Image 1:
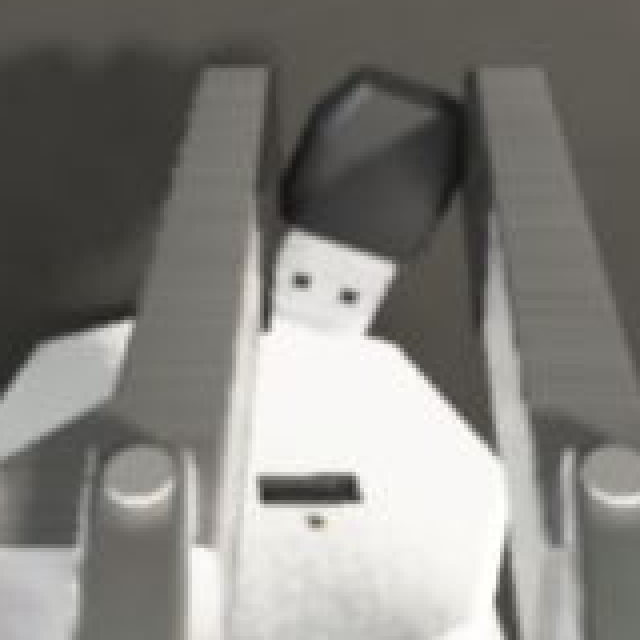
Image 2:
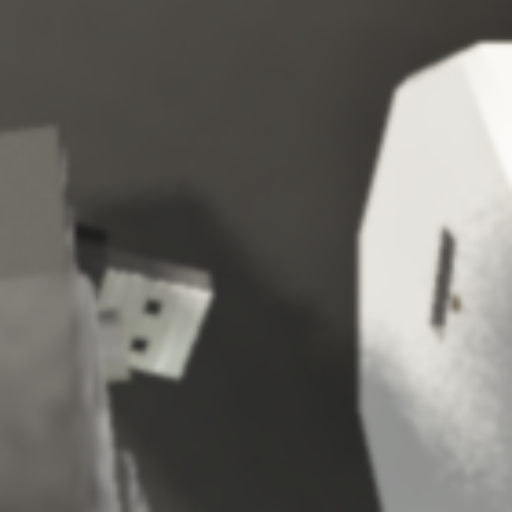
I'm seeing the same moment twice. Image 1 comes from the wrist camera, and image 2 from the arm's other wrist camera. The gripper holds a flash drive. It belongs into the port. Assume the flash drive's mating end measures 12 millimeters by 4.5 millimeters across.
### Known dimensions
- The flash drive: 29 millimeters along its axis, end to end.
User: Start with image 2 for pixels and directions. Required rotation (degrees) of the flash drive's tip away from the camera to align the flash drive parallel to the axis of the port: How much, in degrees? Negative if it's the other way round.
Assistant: -5

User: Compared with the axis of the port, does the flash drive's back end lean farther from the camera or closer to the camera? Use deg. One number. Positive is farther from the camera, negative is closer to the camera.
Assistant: -5

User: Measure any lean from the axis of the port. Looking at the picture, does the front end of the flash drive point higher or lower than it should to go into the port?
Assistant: lower

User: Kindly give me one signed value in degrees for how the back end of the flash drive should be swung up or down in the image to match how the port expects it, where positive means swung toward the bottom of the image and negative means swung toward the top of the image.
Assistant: +13°

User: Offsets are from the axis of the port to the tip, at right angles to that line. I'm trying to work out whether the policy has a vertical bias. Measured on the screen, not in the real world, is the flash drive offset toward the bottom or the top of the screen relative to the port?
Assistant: Bottom

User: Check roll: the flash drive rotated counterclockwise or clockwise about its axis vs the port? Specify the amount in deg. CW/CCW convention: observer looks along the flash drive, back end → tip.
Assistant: 10° clockwise

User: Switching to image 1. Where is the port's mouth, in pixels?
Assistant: (309, 489)

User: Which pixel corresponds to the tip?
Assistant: (305, 318)

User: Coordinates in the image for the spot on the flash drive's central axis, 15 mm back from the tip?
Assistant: (358, 207)

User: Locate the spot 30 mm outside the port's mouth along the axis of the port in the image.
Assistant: (348, 288)

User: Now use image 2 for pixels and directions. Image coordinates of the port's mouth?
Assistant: (442, 284)

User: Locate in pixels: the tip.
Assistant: (194, 326)

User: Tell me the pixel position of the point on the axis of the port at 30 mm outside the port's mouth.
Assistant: (174, 279)

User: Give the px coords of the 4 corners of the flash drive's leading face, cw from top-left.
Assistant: (210, 272), (212, 295), (179, 380), (178, 356)

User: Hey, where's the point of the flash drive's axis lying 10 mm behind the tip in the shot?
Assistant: (108, 305)

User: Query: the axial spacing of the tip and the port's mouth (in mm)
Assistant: 27.8

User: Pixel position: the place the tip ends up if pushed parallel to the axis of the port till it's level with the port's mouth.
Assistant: (444, 331)

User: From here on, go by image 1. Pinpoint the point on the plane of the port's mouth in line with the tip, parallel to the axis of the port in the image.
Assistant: (273, 505)
